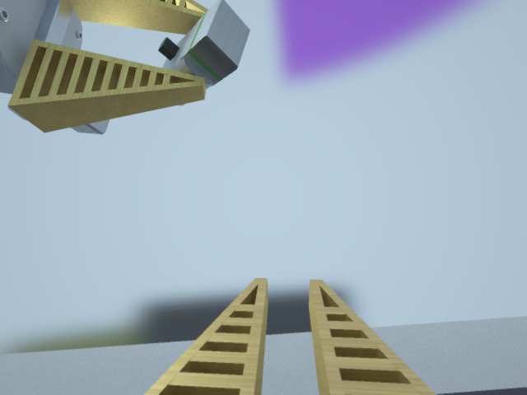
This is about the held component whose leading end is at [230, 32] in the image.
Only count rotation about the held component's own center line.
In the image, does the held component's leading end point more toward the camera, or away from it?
Toward
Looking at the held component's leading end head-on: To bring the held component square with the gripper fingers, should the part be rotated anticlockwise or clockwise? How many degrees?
Anticlockwise, 10 deg
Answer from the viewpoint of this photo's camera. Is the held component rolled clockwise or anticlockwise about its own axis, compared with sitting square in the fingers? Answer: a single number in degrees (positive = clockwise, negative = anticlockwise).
10
